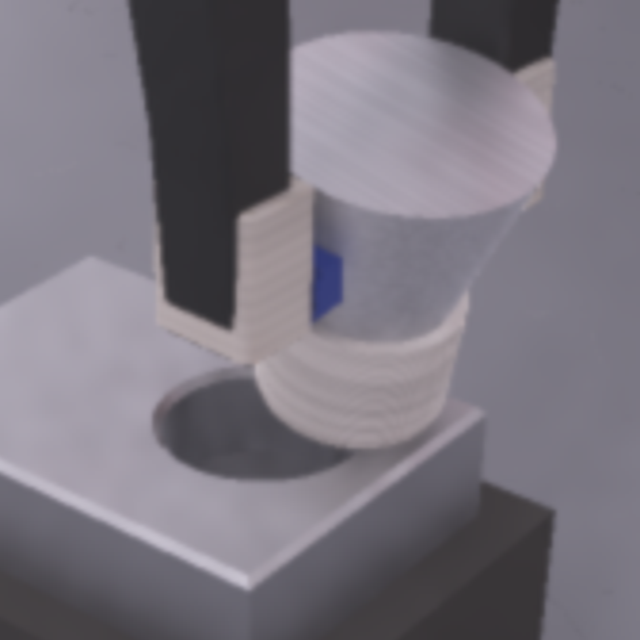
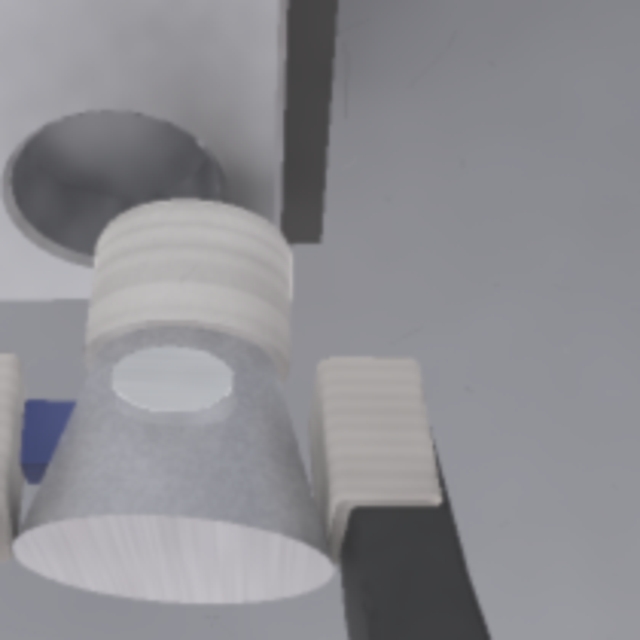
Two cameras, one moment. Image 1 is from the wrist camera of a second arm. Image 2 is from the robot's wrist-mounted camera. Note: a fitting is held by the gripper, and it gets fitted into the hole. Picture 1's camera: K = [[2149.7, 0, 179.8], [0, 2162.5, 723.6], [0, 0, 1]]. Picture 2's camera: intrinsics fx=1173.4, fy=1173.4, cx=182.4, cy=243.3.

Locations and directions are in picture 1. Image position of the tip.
(349, 384)
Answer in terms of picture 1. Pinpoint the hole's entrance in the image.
(261, 420)
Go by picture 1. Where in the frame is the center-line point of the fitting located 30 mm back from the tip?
(394, 165)
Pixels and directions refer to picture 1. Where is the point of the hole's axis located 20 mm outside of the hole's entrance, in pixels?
(262, 261)
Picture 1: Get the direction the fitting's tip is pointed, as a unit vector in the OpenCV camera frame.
[-0.10, 0.63, 0.77]
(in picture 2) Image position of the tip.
(194, 249)
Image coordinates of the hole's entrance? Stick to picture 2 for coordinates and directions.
(114, 196)
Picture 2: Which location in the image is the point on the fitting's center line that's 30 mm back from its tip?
(176, 509)
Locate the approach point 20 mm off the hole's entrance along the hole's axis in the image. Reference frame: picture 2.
(106, 339)
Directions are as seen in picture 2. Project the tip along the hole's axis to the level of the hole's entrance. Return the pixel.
(194, 230)
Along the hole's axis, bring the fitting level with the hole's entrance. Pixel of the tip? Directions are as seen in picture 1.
(348, 406)
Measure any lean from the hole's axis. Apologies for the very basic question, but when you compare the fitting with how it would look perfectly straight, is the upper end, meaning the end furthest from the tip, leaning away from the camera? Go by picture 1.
No
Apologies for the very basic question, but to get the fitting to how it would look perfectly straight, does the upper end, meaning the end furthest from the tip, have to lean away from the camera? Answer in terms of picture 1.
Yes
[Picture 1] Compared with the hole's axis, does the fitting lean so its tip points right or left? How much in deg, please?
left, 7°
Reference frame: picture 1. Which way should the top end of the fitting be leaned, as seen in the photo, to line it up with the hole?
Left
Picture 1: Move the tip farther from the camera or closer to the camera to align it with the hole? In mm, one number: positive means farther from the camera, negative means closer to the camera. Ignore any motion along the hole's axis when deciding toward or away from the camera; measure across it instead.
-3
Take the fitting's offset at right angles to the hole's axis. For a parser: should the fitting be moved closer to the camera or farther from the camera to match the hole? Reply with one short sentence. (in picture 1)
It should be moved closer to the camera.
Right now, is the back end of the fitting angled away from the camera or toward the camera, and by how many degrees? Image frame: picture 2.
Away from the camera, 12 degrees
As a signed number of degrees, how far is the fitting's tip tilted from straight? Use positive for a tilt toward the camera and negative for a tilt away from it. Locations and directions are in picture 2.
+12°
